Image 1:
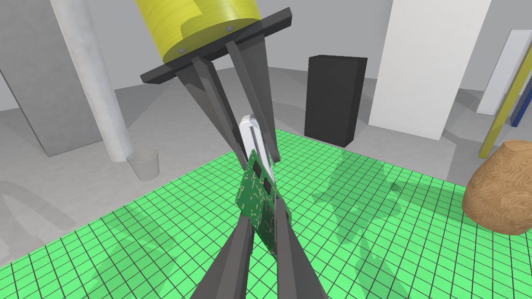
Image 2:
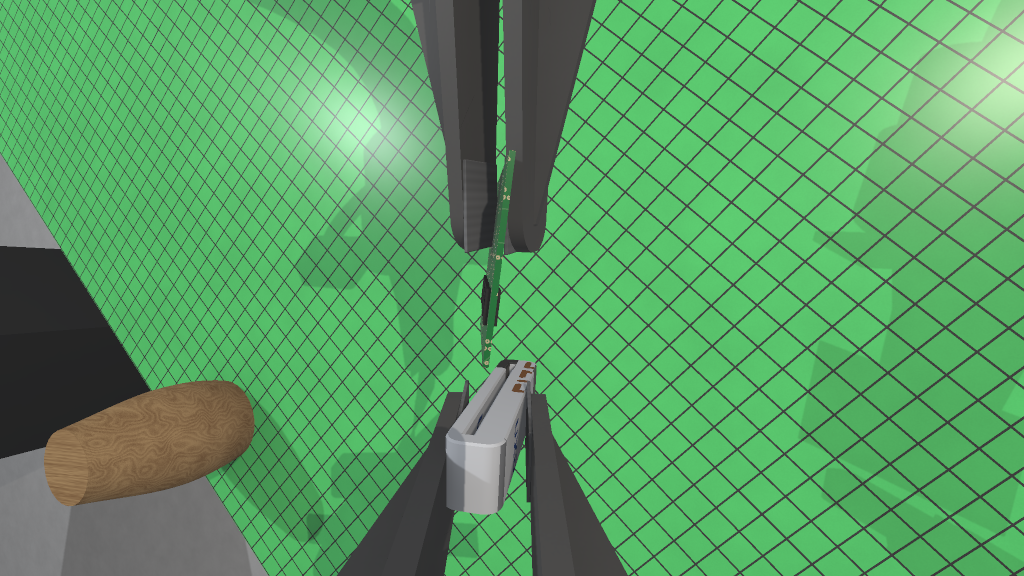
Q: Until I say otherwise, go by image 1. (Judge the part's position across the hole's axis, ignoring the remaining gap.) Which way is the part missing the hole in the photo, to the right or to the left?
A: It's missing it to the right.

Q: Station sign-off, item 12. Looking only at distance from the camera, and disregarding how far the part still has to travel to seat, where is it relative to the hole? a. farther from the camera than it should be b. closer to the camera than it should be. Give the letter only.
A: a

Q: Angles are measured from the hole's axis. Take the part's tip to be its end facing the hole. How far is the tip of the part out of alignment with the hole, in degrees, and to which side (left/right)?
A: 4 degrees, right

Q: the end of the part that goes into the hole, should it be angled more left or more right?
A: left

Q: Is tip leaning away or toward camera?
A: toward

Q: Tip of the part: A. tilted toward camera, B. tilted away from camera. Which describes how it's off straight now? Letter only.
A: A

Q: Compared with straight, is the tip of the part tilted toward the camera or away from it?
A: The tip is tilted 3° toward the camera.

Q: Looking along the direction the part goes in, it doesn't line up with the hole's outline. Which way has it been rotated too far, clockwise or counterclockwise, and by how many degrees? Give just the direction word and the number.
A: counterclockwise 14

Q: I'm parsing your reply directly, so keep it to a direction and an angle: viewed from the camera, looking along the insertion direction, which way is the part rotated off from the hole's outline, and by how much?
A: counterclockwise 14°

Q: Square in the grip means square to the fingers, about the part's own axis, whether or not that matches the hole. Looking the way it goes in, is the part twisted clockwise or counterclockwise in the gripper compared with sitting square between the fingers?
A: It's twisted counterclockwise in the gripper.

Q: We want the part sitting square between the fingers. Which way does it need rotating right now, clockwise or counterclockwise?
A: It needs rotating clockwise, by 26°.
